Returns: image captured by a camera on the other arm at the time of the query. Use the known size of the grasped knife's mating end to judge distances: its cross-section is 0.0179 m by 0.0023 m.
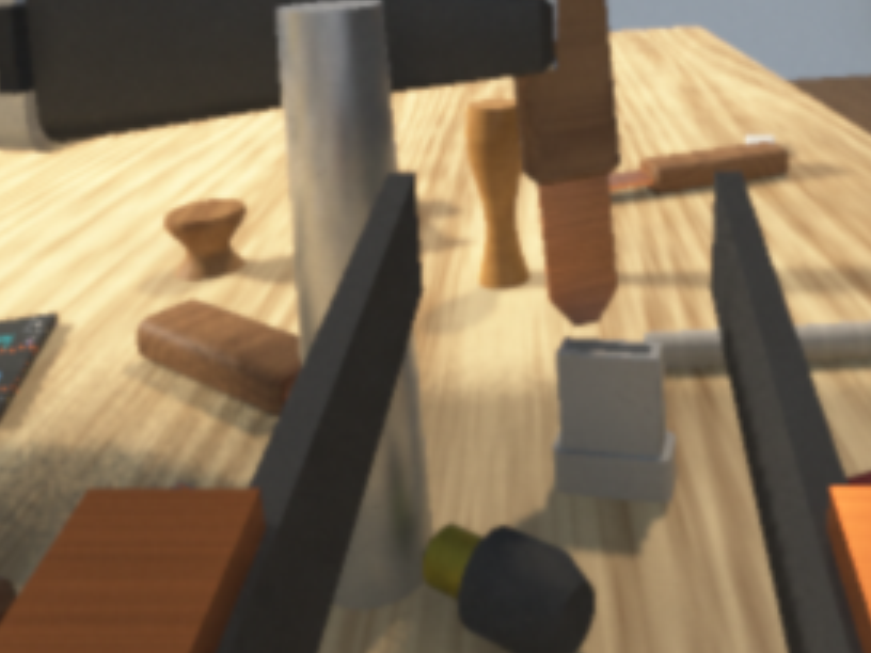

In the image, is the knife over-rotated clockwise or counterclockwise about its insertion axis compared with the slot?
counterclockwise
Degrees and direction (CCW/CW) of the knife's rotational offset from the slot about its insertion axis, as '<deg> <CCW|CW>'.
32 CCW
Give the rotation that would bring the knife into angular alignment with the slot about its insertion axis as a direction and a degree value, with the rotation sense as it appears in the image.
clockwise 32 deg
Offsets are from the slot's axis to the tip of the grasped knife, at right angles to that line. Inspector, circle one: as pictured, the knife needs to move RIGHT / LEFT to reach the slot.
Right
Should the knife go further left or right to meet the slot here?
right
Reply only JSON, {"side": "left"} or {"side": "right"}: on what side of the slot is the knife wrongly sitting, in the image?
{"side": "left"}
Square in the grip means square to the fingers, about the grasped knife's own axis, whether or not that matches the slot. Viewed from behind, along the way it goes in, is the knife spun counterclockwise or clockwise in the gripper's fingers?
counterclockwise
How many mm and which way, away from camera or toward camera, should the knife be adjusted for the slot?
12.3 mm toward the camera.
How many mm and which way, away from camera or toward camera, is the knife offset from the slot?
12.3 mm away from the camera.
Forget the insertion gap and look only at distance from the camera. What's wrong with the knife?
Too far from the camera.
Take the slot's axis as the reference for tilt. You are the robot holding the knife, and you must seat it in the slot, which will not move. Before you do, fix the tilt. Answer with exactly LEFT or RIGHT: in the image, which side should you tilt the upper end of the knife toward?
RIGHT
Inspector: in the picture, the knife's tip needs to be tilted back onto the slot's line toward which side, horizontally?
Left
